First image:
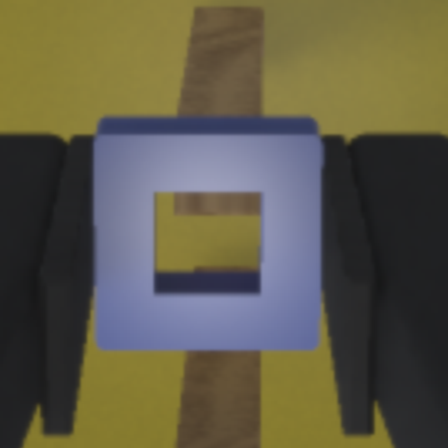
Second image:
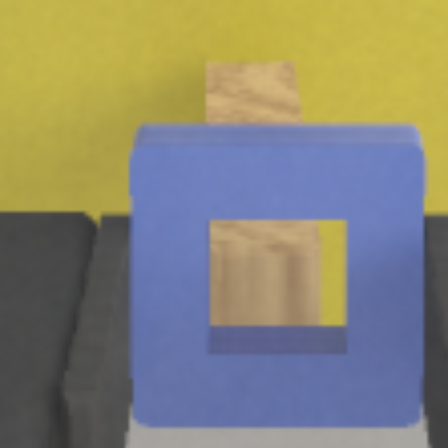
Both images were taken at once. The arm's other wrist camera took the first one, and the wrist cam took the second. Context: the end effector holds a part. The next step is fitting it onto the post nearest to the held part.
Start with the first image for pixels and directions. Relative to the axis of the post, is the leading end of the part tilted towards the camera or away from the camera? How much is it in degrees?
0.7° towards
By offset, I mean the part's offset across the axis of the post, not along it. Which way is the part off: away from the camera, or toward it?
away
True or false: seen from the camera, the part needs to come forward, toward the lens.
True
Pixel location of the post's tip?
[217, 175]
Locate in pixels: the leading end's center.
[207, 221]
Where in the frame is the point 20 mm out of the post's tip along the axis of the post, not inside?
[209, 268]
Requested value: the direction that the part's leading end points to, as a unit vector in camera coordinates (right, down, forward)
[0.00, -0.18, 0.98]
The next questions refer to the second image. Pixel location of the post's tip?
[265, 301]
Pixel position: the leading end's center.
[277, 260]
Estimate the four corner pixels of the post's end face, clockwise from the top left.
[218, 257], [311, 256], [311, 345], [219, 346]
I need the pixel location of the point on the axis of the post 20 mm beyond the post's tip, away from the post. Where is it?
[275, 436]
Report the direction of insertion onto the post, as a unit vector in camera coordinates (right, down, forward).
[-0.03, -0.20, 0.98]
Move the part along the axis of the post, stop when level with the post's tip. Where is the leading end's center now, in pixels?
[276, 251]
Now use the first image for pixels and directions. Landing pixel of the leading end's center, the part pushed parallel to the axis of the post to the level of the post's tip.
[208, 214]
